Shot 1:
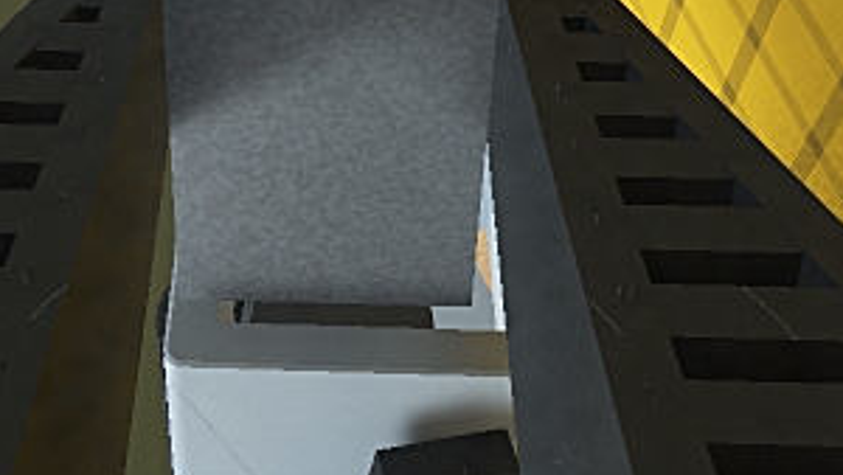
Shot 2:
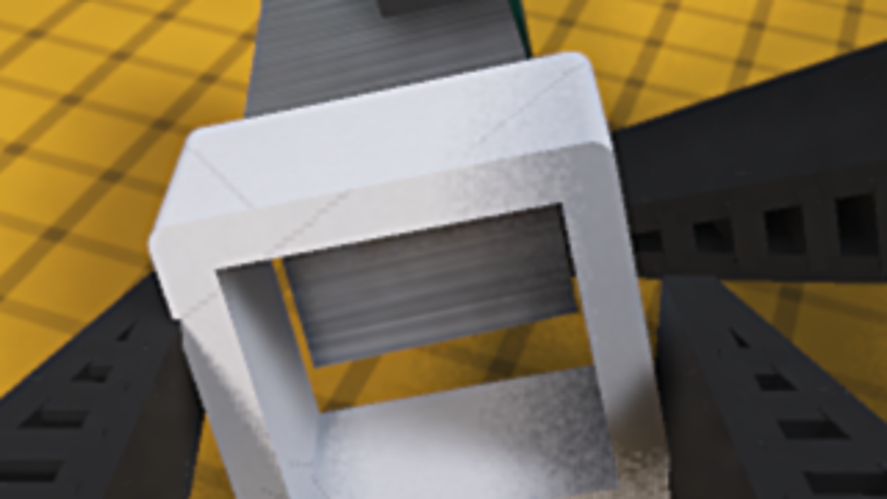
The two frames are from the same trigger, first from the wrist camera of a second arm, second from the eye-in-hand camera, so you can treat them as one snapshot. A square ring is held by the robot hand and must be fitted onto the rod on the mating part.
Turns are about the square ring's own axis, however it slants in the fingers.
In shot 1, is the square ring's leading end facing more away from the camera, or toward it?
toward
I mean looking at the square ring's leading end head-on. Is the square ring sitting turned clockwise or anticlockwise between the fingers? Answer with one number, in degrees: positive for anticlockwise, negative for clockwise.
-12.9
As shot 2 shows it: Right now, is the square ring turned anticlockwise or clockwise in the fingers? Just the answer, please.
anticlockwise
